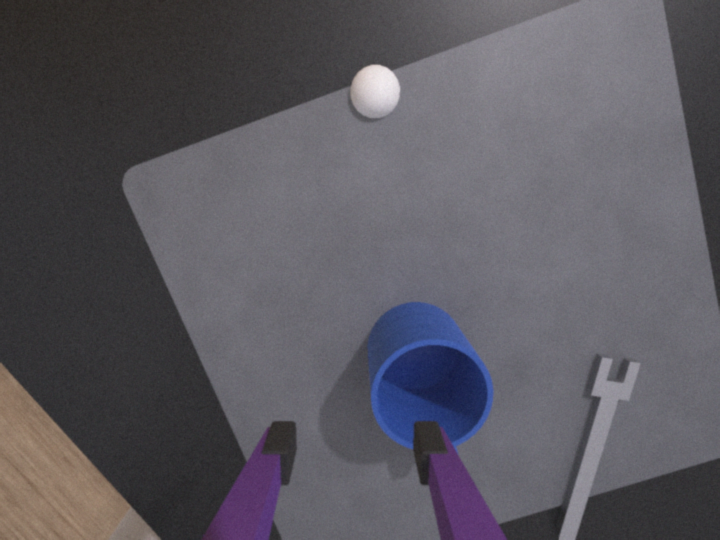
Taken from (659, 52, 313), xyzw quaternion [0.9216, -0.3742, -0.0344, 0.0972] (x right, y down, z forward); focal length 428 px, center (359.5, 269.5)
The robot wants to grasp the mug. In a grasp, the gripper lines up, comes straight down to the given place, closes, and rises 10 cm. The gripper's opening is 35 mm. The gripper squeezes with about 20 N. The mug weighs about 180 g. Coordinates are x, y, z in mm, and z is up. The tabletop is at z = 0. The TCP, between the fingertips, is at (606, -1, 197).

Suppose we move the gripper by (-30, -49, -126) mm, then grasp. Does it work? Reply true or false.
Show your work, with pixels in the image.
Open fingertips: (347, 398) and (404, 398)
Their height above the table: 71 mm
Way in: clear.
The fingers overlap it by 7 mm from their tips.
Width at the pads: 4 mm
Once gripped, the pads press on it about 5° from head-on.
Weight: about 180 g
Center of mass: (423, 373), 37 mm horizontally from the middle of where it's gripped
The pads can hold that.
Answer: true

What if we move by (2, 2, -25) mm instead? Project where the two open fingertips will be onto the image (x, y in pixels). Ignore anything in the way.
(305, 388) and (403, 388)

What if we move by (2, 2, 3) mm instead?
(295, 432) and (415, 432)

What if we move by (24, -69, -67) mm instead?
(458, 414) and (532, 414)

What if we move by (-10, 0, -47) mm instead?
(296, 383) and (380, 383)

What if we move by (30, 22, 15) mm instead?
(308, 336) and (448, 336)

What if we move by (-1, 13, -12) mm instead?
(269, 390) and (377, 390)

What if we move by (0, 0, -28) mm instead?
(307, 390) and (403, 390)

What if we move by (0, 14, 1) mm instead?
(261, 407) and (380, 407)
